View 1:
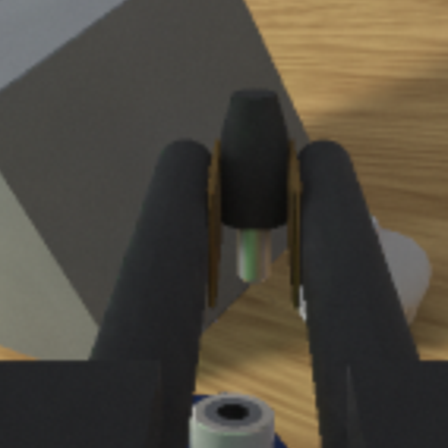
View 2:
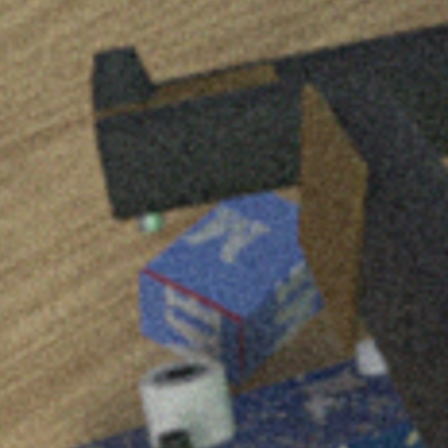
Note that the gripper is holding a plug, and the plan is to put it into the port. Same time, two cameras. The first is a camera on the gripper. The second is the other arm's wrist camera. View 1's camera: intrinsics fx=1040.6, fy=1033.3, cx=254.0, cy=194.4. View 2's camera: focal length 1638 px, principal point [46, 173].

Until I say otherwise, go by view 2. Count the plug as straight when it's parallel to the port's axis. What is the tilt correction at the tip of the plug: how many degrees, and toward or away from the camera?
2° toward the camera
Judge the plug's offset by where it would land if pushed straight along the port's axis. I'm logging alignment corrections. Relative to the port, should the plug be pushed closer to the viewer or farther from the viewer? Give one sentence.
It should be pushed closer to the viewer.
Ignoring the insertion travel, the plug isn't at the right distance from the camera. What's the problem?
It's too far from the camera.
